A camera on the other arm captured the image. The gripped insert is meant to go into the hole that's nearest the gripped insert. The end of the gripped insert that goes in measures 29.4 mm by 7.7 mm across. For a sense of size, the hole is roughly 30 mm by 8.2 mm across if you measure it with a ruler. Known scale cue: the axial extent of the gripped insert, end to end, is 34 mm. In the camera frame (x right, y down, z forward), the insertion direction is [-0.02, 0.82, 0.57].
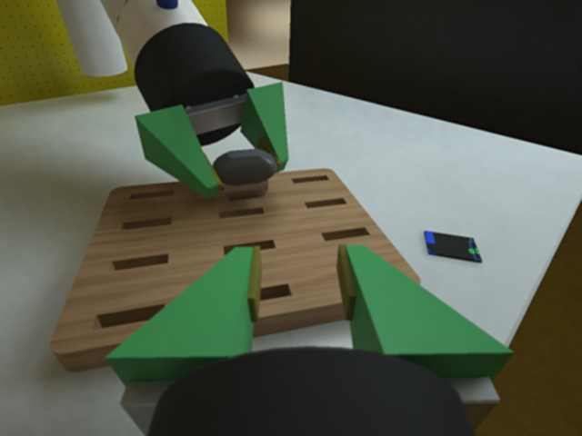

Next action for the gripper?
Swing the gripped insert's top 7° away from the camera, pivoting on its leading end. Move the gripped insert 3.7 mm left and 9.5 mm toward the camera. Then guide it straight in.

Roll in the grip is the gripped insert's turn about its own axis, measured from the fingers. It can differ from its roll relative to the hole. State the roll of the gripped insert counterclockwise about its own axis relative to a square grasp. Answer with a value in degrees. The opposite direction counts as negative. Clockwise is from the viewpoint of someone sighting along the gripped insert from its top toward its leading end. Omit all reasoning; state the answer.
-20
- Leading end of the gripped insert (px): [245, 196]
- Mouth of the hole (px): [241, 212]
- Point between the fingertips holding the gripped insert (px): [249, 178]
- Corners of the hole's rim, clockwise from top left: [218, 212], [262, 207], [264, 213], [219, 218]
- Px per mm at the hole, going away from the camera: 0.8
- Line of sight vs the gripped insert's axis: 52°
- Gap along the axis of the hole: 7.1 mm
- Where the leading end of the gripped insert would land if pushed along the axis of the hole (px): [246, 204]
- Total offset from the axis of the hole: 10.2 mm
